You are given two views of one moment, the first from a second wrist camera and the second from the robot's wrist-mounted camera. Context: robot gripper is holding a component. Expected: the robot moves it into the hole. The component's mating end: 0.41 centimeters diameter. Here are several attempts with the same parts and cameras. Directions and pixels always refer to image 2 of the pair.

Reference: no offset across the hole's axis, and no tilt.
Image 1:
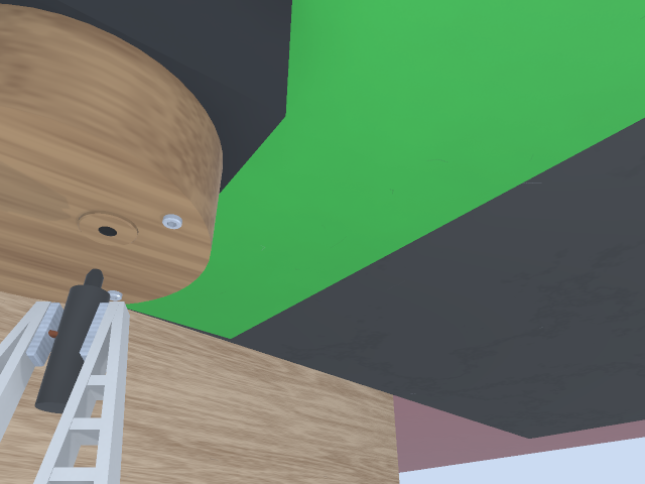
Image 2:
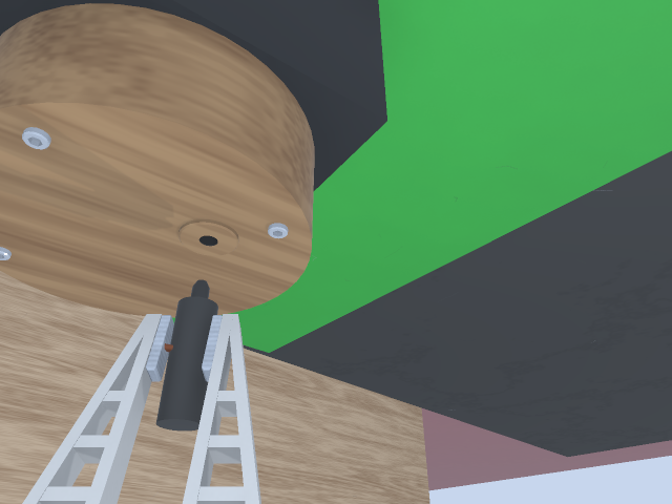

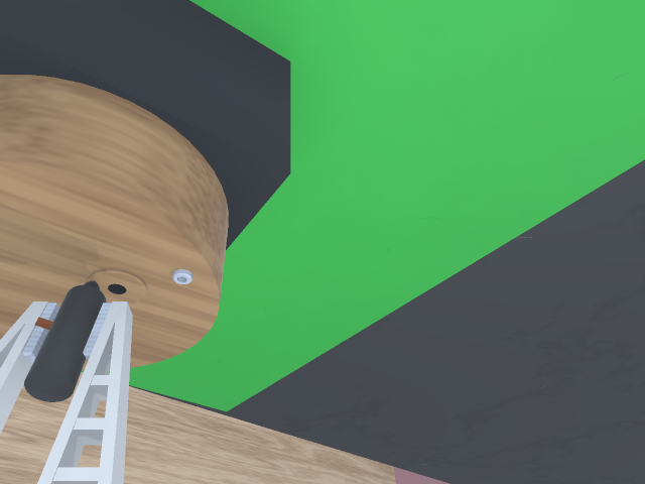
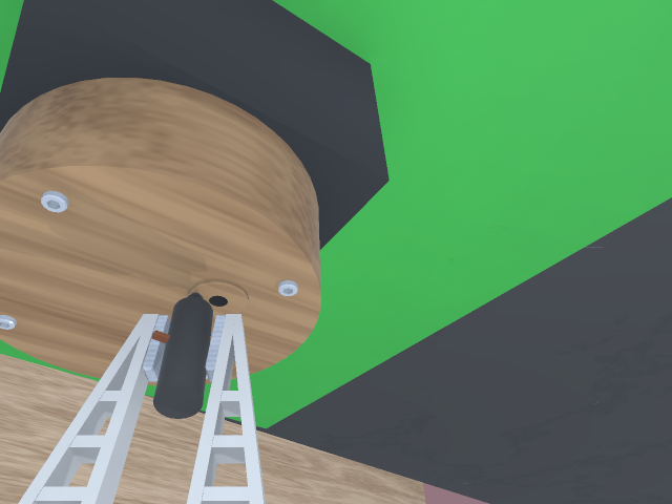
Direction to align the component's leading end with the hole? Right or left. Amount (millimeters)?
5.5 mm right
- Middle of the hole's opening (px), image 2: [218, 301]

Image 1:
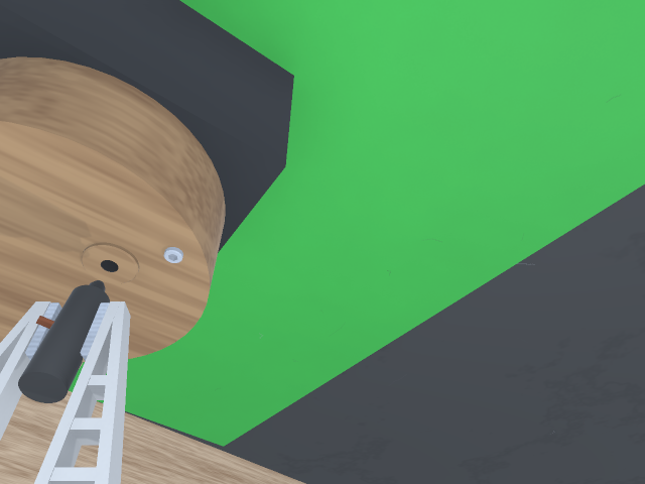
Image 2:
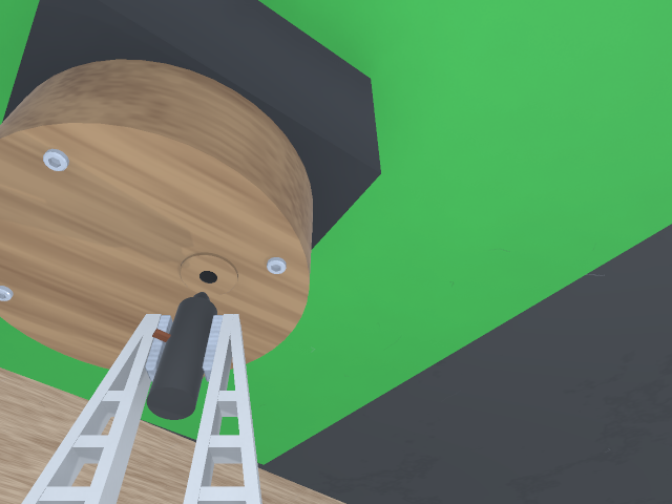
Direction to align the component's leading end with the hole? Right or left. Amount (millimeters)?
0.3 mm right
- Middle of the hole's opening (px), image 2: [208, 277]

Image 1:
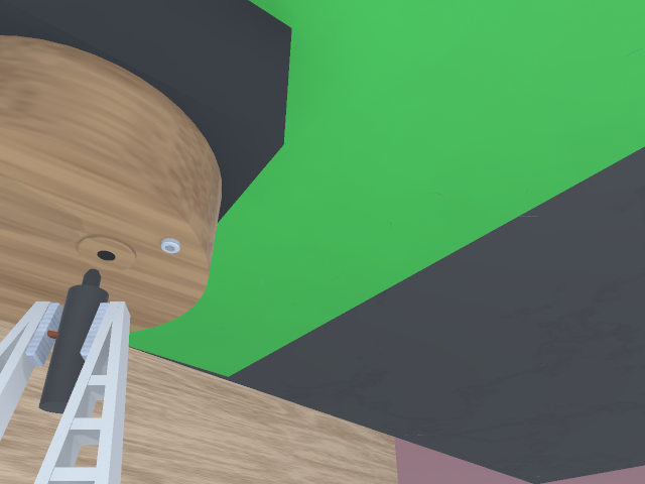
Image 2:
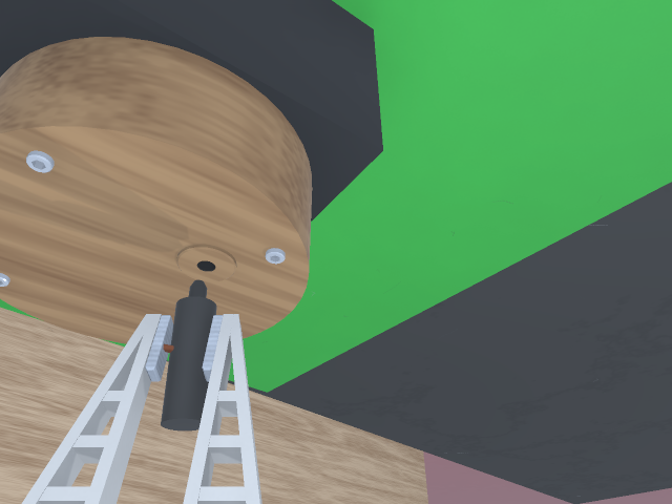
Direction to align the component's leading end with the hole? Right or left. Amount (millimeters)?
1.0 mm right
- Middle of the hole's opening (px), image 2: [206, 266]
